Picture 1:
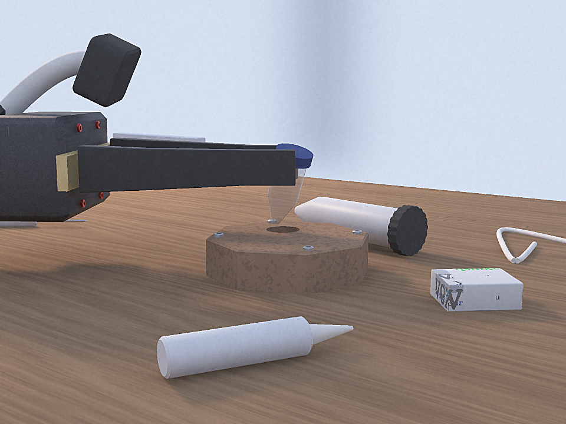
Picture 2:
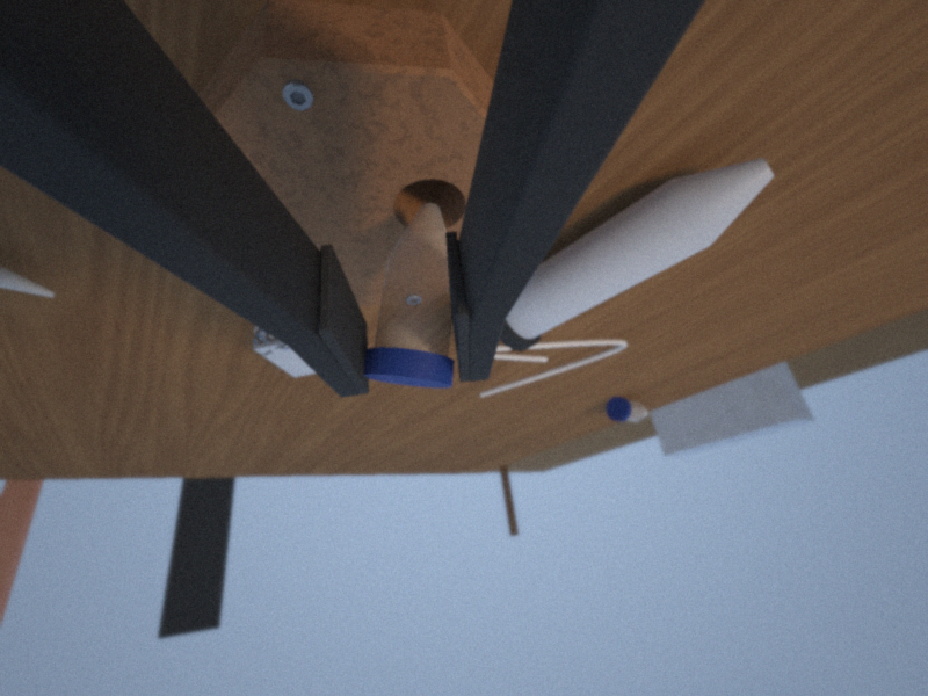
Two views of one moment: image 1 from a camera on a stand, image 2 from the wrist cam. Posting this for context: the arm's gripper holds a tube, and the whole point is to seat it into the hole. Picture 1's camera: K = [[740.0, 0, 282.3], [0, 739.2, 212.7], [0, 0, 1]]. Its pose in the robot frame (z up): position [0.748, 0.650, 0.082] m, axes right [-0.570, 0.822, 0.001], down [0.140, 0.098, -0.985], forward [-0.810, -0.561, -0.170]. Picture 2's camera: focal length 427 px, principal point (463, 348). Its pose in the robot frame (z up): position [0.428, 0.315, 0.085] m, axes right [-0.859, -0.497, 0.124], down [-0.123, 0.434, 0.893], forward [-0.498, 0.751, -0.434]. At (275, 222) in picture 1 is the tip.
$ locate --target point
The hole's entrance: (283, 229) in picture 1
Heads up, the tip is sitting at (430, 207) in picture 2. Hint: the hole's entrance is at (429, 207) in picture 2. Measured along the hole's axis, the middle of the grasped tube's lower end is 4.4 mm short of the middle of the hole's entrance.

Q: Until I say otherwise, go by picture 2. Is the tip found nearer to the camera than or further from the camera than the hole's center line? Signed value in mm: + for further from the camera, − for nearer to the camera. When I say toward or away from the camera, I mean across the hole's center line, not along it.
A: -5

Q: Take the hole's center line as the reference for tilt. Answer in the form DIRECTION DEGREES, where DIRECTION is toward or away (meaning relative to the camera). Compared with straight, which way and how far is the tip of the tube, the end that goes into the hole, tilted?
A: toward 15

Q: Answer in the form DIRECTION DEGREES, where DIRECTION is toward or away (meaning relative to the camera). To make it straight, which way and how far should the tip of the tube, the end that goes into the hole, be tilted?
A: away 15

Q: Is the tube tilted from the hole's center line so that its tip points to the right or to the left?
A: right

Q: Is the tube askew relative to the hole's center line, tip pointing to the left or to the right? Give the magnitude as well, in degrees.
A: 13 degrees right
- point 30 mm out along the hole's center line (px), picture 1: (283, 181)
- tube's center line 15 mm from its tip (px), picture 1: (281, 200)
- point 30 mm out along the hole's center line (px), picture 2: (440, 295)
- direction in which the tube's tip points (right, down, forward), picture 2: [0.11, -0.98, 0.19]
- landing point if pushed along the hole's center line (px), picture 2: (429, 195)
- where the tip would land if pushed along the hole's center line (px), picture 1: (275, 229)

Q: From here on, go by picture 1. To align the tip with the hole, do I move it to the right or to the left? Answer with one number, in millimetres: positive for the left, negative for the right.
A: -5

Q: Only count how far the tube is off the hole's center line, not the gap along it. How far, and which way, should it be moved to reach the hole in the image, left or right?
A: 5 mm right
